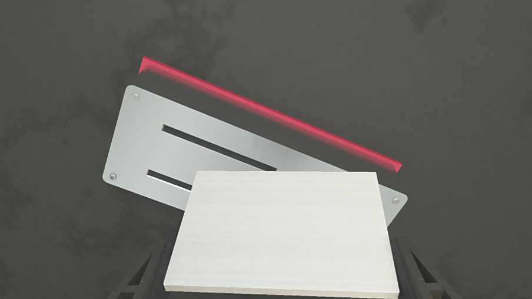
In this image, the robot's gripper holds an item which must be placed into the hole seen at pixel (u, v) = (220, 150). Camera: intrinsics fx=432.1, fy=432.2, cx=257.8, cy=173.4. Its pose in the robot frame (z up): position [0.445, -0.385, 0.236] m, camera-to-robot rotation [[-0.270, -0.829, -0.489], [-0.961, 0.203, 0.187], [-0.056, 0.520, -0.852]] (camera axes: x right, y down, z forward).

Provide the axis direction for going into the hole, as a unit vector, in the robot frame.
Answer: [0.00, 0.00, -1.00]
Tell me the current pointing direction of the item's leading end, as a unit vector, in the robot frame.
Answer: [0.14, -0.07, -0.99]
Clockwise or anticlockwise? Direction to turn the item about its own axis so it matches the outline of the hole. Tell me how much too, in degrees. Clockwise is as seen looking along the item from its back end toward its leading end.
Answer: 25.6° clockwise
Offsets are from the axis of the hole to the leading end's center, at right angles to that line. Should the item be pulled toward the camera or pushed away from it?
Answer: pushed
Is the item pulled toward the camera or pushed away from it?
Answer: pulled
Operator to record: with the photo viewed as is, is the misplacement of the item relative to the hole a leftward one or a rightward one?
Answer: Rightward
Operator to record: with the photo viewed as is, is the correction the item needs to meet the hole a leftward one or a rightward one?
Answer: Leftward
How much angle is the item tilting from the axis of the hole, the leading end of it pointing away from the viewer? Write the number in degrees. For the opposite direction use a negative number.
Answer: -8.8
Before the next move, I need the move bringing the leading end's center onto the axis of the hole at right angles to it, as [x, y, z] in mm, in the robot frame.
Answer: [-18.0, 39.5, 0.0]
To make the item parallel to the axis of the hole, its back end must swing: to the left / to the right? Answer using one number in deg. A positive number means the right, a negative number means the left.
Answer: +0.2
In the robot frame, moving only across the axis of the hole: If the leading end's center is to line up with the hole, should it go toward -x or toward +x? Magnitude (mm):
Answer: 18.0 mm -x
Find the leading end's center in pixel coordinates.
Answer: [284, 174]
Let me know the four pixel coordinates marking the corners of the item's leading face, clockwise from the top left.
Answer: [197, 170], [375, 171], [374, 178], [198, 177]
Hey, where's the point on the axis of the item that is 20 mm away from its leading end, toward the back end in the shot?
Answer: [282, 214]
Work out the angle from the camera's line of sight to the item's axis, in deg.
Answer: 40.1
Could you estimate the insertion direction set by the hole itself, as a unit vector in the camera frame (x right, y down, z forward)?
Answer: [0.06, -0.52, 0.85]
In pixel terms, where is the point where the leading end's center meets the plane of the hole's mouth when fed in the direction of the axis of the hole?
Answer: [285, 101]
